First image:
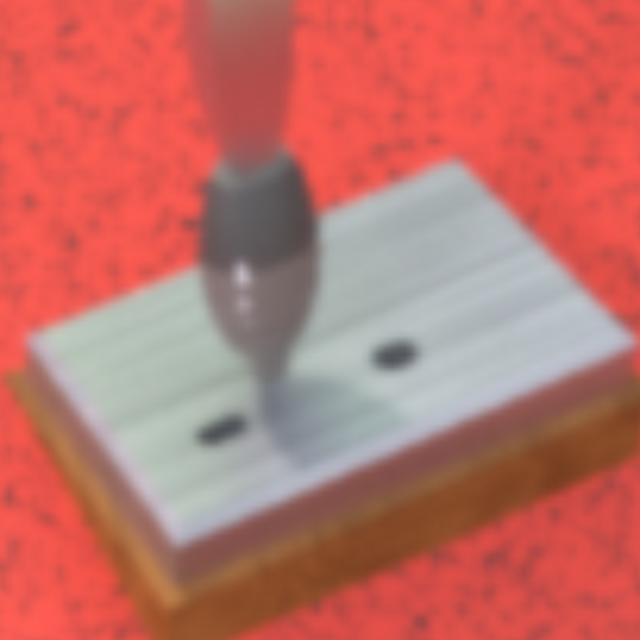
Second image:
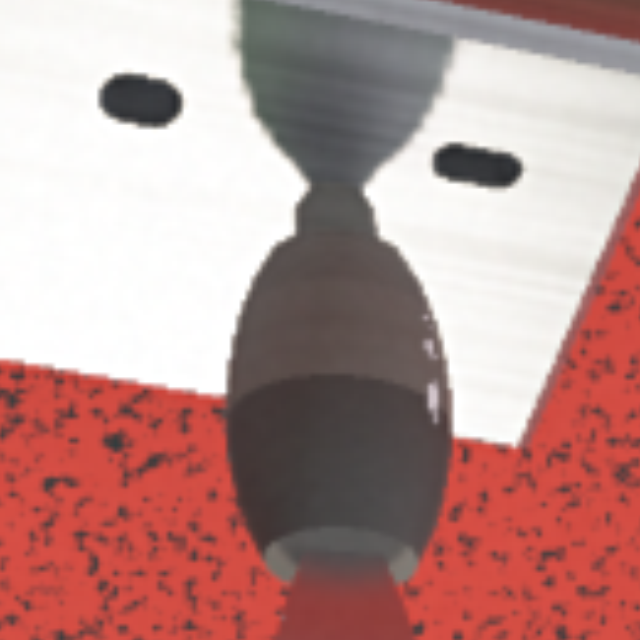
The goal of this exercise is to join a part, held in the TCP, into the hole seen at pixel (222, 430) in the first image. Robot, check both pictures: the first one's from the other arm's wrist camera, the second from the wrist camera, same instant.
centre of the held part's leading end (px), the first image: [270, 377]
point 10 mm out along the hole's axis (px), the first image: [225, 368]
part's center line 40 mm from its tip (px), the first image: [242, 63]
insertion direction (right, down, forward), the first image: [0.11, 0.64, 0.76]
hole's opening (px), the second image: [476, 166]
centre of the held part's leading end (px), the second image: [335, 190]
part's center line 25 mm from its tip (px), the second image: [340, 517]
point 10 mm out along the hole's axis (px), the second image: [492, 265]
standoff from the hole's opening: 0 mm
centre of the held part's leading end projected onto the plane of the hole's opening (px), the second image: [335, 188]
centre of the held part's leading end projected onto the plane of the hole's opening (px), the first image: [270, 379]
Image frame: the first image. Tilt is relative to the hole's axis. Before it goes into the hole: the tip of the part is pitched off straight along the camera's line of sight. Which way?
Toward the lens
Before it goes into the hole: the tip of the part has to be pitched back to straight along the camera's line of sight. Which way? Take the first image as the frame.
Away from the lens
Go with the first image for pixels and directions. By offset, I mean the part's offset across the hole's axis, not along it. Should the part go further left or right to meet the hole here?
left
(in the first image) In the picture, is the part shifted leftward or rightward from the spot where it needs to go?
It's shifted rightward.
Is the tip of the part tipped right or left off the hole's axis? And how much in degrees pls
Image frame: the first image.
right, 7°
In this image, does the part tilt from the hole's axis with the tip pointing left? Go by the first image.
no
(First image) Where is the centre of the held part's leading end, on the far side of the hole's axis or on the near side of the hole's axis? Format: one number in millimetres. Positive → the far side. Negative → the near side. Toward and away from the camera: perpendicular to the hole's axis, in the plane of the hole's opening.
8
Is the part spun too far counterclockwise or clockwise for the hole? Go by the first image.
Counterclockwise
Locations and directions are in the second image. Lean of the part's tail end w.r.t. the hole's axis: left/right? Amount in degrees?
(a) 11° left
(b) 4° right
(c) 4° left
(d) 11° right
c
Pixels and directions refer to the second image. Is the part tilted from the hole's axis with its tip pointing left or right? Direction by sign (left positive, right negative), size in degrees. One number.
-4
